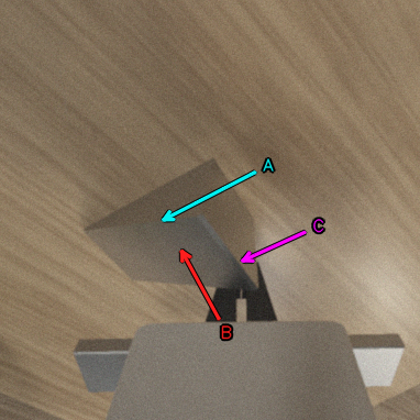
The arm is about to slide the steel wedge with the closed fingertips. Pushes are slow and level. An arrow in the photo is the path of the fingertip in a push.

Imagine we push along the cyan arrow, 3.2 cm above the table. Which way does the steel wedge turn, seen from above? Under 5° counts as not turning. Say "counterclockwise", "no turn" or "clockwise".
counterclockwise
